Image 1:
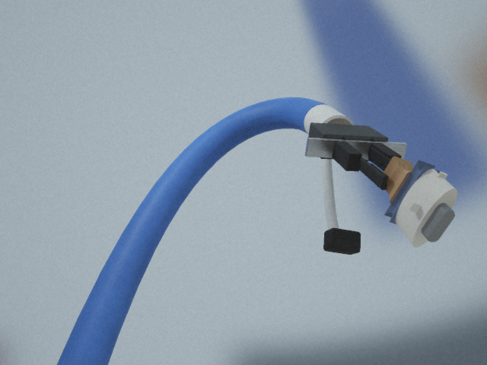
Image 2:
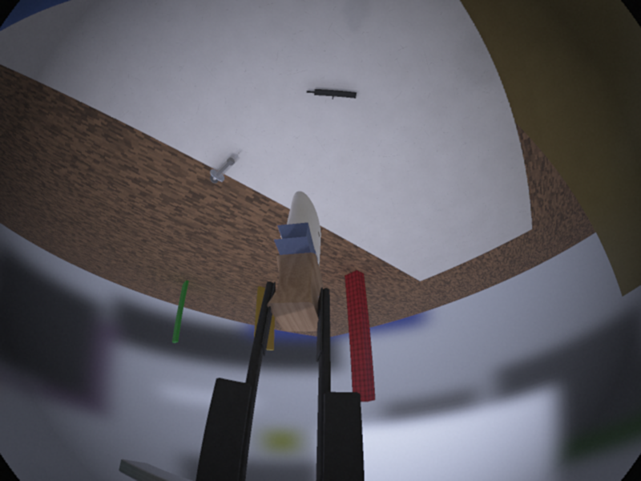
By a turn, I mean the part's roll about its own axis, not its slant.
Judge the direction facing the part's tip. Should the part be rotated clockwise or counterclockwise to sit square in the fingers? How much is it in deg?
Counterclockwise, 16°
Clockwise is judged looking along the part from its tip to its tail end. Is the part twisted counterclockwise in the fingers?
No
